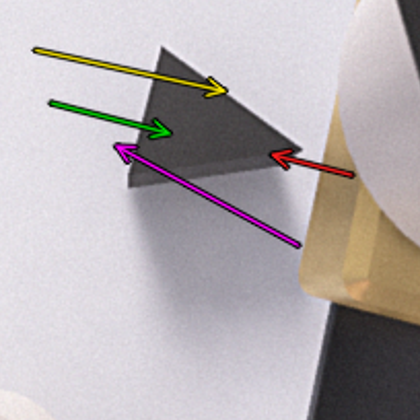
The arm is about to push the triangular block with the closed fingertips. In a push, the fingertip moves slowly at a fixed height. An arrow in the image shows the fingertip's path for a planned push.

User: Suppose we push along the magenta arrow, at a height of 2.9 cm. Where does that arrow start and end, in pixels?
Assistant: From (298, 245) to (117, 146)

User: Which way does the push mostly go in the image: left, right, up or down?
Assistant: left

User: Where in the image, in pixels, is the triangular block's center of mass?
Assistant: (192, 133)

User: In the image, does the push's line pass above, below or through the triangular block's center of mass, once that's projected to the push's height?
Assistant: Below it

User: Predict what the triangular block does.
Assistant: It slides, and turns clockwise by about 30° (seen from above).
